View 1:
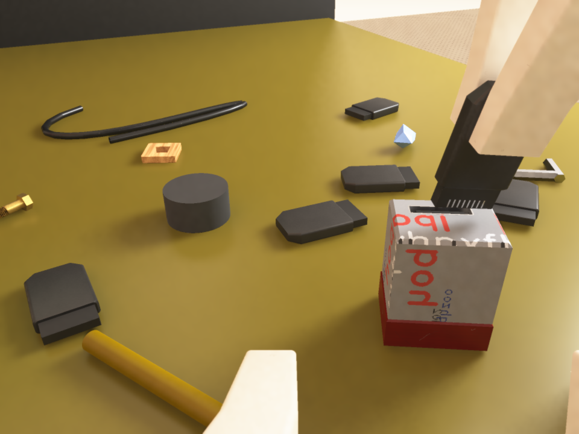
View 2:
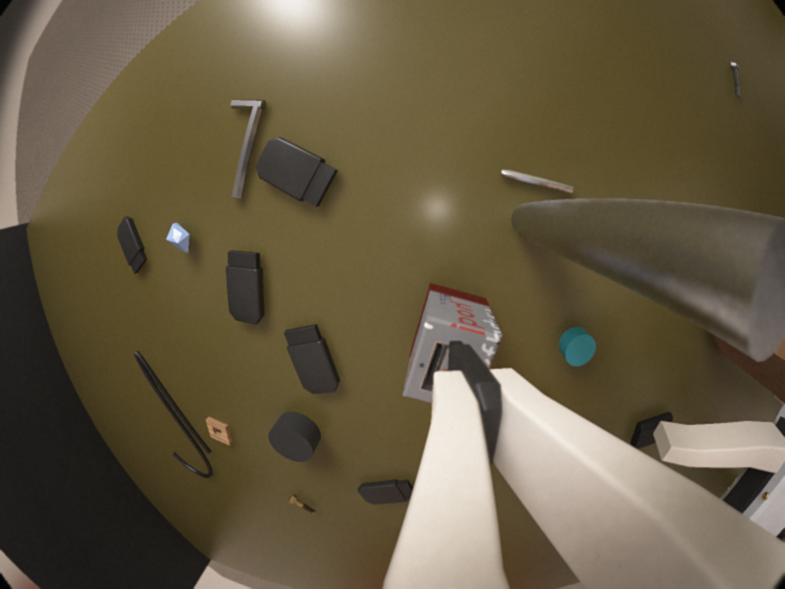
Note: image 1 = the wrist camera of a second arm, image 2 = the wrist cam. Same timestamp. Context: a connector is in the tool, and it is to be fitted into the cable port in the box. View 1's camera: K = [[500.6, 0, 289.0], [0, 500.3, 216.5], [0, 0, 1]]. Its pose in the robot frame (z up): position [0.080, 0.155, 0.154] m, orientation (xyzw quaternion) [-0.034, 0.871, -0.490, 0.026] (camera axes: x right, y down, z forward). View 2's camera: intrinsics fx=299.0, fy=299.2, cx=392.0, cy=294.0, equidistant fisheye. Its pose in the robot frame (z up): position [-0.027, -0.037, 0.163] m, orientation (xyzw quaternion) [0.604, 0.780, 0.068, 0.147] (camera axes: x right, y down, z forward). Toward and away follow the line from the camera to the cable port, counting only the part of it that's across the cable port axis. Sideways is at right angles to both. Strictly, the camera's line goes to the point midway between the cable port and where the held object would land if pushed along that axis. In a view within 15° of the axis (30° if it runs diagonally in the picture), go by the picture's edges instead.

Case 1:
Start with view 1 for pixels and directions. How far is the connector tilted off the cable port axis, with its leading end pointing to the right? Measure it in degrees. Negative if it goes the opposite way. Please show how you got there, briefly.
Leading end at (461, 204)
20 mm back along its center line: (481, 160)
If it were straight, that would be at (470, 156)
The difference has a component of 11.5 px to the right
At about 2.98 px/mm, that's 11.5 / 2.98 = 3.9 mm
Its rear end leans asin(3.9 / 20) = 11° that way, so its leading end points to the left
Answer: -11

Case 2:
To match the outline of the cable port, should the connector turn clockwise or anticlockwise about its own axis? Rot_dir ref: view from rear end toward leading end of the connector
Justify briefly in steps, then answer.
Across its leading end, its midline runs from (432, 203) to (488, 205)
Matched to the cable port, that would run from (430, 199) to (491, 210)
So it's rolled about 14° anticlockwise
Answer: Clockwise

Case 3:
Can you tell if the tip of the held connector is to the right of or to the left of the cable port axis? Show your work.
Leading end at (461, 204), cable port at (440, 210)
Gap along the axis ≈ 6.4 mm
Pushed straight in, it lands at (458, 219)
Its miss has a component of 19.2 px to the right
Scale that way ≈ 2.68 px/mm
Offset = 19.2 / 2.68 = 7.2 mm
Answer: Right

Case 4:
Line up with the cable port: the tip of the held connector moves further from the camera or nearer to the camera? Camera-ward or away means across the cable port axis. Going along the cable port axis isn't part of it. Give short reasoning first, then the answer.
View 1: leading end at (461, 204), cable port at (440, 210)
View 2: leading end at (453, 368), cable port at (434, 368)
Let g be the gap along the axis, d the offset away from view 1's camera, and s the offset to the right in view 1
s ≈ 7.2 mm
In view 1 it looks 3.2 mm out along the axis: 0.87 g + 0.49 d - 0.01 s = 3.2
In view 2 it looks 7.7 mm across the axis (right is positive): -0.87 d + 0.5 s = 7.7
Solving: g = 6.4 mm, d = -4.7 mm
Answer: Further
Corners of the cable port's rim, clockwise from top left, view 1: (409, 206), (469, 207), (472, 214), (410, 212)
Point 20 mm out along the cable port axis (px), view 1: (448, 164)
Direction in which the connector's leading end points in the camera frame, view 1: [-0.15, 0.78, 0.61]
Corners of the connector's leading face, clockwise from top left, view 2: (449, 340), (461, 340), (457, 394), (445, 394)
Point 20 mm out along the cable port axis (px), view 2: (432, 395)
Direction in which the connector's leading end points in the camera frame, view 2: [0.00, -0.15, 0.99]
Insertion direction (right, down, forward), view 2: [0.15, -0.28, 0.95]
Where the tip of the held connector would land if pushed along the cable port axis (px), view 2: (452, 360)

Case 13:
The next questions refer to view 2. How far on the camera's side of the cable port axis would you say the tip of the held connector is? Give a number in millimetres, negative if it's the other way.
3.4

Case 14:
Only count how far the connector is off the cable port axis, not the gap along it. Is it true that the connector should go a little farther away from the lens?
Yes

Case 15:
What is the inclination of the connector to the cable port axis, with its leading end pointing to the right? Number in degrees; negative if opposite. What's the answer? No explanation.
-9

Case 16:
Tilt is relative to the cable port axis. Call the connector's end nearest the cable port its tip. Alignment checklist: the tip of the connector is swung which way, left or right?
left
